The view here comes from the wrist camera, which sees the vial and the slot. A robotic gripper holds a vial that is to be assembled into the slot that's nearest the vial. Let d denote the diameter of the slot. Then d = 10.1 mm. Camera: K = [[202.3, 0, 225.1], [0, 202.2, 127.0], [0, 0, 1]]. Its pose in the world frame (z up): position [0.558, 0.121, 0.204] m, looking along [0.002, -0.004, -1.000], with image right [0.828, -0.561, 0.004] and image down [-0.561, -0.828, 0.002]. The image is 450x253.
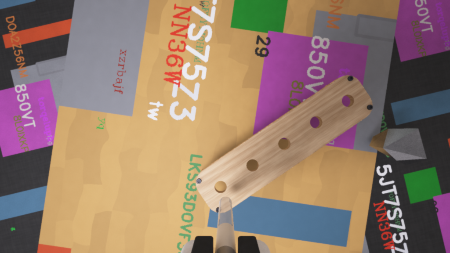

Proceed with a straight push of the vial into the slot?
No. Move the vial 4 mm left and 6 mm to the near side. Then push it straight in.
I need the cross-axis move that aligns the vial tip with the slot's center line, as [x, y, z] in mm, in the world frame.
[-0.1, 6.9, 0.0]
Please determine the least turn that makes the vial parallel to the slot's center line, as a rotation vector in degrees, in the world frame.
[0, 0, 0]
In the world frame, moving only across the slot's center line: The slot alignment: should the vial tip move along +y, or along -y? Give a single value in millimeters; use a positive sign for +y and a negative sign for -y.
7
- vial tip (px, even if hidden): [225, 202]
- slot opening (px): [220, 186]
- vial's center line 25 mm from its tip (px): [225, 217]
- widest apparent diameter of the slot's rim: 12 px
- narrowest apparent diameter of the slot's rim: 12 px
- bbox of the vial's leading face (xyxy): [219, 196, 231, 208]
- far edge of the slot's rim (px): [220, 193]
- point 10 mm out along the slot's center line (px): [220, 190]
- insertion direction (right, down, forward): [0.00, 0.00, 1.00]
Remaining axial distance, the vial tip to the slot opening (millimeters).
Hard to tell from this far: about 4 to 23 mm. A closer look would settle it.
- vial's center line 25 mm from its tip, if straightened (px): [225, 217]
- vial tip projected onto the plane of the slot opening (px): [225, 193]
